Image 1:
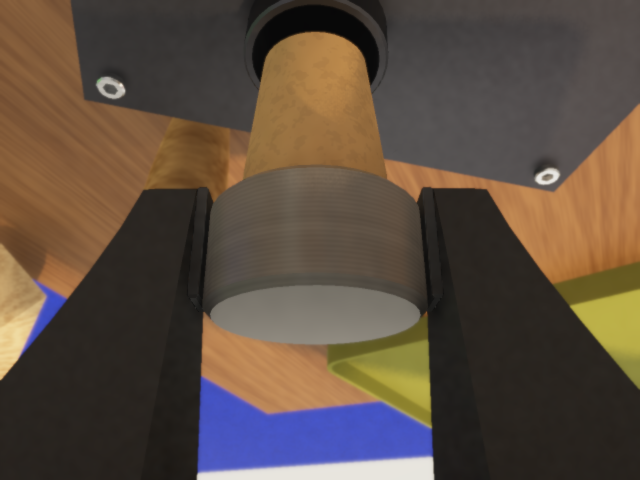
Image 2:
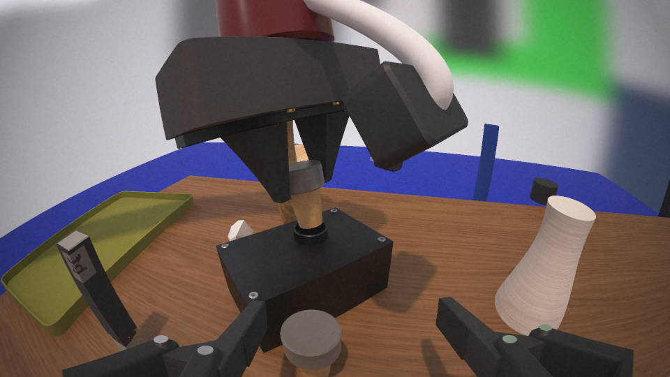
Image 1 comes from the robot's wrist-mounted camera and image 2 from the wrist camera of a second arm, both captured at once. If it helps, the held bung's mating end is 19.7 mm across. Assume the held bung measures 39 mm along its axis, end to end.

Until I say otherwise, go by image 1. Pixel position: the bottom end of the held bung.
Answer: [314, 70]
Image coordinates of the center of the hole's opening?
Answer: [315, 62]
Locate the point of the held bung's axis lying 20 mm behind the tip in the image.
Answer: [315, 183]
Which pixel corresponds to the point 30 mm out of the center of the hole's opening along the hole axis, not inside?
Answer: [307, 215]
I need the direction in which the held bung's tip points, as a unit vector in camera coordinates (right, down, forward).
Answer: [0.00, -0.91, 0.42]
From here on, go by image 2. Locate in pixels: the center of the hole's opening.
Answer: [310, 226]
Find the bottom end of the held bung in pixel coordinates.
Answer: [311, 223]
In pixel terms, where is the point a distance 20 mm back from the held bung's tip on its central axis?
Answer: [304, 194]
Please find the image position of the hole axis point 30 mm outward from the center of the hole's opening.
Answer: [308, 184]
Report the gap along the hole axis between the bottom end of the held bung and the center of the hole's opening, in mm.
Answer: 2.9
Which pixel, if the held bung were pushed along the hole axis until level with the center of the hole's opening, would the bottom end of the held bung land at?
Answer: [311, 227]
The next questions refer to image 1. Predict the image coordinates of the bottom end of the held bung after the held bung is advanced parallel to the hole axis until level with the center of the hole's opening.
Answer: [315, 58]
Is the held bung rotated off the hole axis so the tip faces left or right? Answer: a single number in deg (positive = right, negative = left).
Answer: -3
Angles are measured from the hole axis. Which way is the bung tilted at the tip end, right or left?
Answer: Left
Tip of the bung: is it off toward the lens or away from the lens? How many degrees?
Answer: Toward the lens, 10°
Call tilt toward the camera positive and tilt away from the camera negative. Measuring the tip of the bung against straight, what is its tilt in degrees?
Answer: +10°
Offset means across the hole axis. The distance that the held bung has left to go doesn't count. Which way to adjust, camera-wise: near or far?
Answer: Far.
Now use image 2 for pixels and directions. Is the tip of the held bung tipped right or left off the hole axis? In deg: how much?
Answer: 8° right
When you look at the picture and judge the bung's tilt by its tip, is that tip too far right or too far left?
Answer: The tip is too far right.
